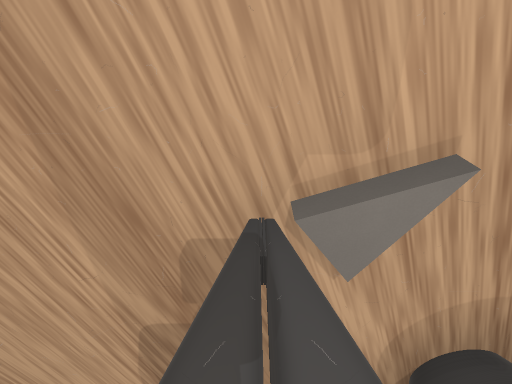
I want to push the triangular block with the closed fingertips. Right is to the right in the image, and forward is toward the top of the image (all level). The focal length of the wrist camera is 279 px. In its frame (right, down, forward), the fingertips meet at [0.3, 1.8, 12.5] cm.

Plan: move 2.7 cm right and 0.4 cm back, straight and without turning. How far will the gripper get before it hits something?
About 1.0 cm
